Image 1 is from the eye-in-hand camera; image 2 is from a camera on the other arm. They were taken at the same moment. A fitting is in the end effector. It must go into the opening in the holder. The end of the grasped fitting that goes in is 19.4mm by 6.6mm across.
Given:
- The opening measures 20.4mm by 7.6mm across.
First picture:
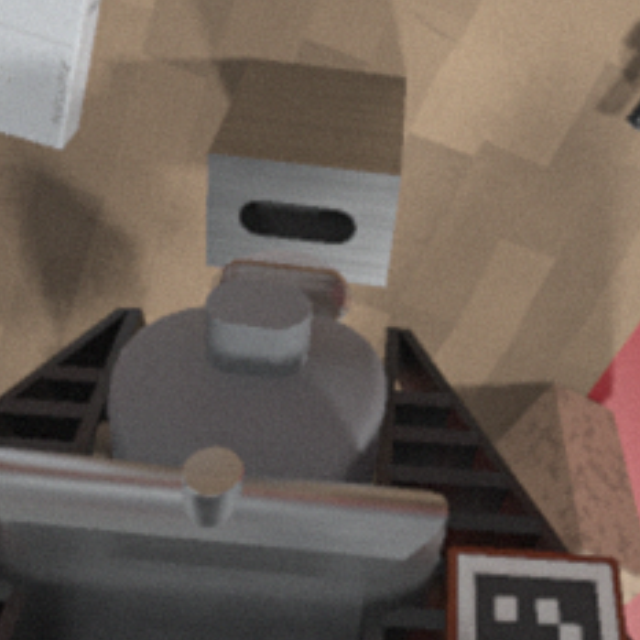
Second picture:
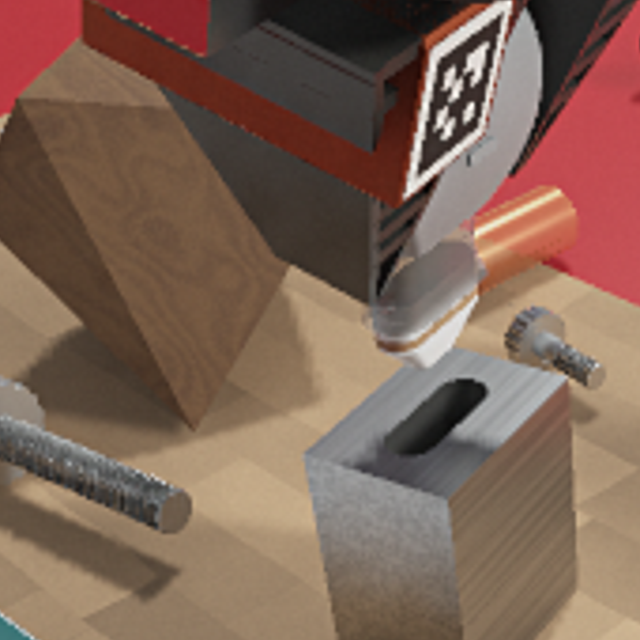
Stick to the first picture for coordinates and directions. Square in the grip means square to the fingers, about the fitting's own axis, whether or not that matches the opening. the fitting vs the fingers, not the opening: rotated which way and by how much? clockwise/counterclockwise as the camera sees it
clockwise, 3°
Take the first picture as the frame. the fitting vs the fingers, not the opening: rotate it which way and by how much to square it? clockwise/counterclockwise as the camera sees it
counterclockwise, 3°
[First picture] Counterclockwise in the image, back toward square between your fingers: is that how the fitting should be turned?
Yes
